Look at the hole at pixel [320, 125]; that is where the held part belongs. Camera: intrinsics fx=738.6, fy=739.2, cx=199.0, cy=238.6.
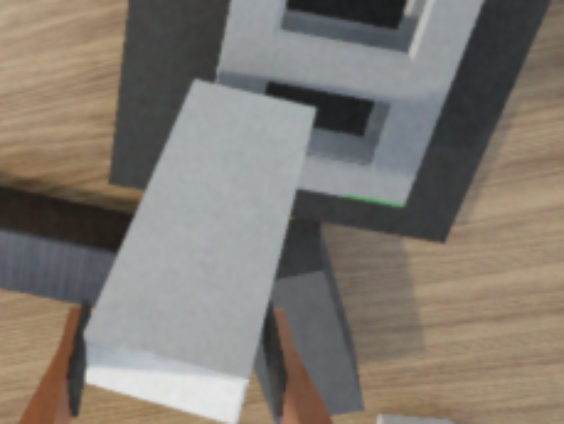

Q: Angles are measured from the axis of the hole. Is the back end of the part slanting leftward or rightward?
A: It slants leftward.
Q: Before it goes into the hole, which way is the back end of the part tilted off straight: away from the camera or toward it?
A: The back end is tilted 12° away from the camera.
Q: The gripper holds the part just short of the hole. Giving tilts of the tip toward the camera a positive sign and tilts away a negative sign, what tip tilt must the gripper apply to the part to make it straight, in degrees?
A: -12°
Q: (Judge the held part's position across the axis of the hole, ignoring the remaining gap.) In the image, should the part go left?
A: No
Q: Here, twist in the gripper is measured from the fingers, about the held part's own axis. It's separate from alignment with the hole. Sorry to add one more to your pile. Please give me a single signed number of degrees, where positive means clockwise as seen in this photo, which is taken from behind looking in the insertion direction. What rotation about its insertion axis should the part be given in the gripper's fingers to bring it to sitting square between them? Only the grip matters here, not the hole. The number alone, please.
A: -4
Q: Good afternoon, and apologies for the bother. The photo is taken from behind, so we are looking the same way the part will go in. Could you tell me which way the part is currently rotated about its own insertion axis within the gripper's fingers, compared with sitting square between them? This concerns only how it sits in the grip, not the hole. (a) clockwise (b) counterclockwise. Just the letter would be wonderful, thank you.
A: a
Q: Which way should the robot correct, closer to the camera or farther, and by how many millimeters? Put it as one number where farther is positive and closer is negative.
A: +7 mm
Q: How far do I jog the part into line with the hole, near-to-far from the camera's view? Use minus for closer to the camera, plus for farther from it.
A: +7 mm
